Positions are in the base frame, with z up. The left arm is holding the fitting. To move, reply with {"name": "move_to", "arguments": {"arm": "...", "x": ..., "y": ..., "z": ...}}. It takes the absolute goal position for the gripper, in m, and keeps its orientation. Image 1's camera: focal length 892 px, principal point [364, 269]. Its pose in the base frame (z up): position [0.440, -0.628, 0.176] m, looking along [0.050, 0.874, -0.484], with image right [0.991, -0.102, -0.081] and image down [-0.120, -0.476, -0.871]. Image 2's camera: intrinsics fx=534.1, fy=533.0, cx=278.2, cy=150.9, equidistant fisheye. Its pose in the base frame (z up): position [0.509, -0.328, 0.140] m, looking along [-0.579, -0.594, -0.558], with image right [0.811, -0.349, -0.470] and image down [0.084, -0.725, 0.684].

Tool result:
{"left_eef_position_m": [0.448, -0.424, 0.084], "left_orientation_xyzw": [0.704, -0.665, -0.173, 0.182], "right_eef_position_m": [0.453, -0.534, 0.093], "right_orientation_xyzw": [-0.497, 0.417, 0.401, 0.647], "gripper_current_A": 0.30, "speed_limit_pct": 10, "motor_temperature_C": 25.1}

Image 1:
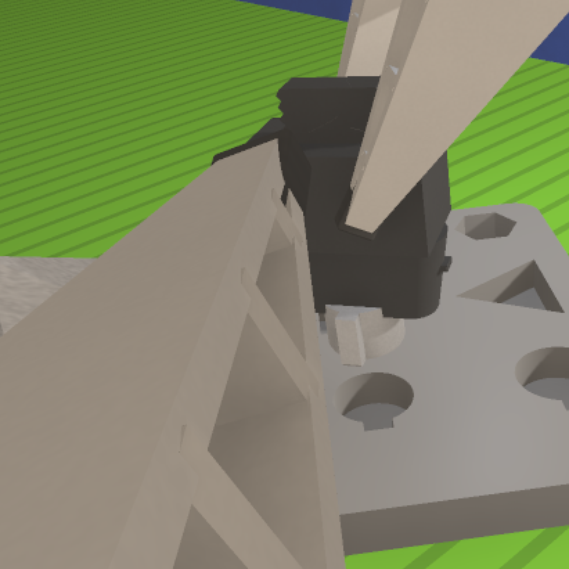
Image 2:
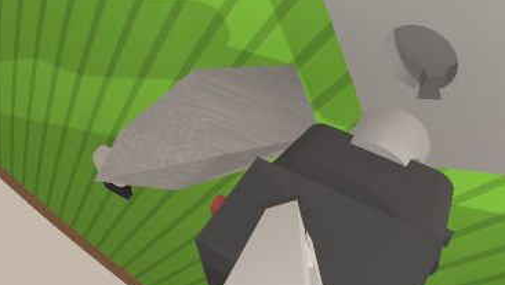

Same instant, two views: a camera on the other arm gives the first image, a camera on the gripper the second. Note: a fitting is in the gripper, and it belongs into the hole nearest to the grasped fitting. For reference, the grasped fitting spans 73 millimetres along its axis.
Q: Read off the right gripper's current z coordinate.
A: 0.093

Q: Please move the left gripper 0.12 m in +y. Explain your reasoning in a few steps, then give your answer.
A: Now at [0.448, -0.424, 0.084]
Move by [0.000, 0.120, 0.000]
x: 0.448 + 0.000 = 0.448
y: -0.424 + 0.120 = -0.304
z: 0.084 + 0.000 = 0.084
So: {"name": "move_to", "arguments": {"arm": "left", "x": 0.448, "y": -0.304, "z": 0.084}}
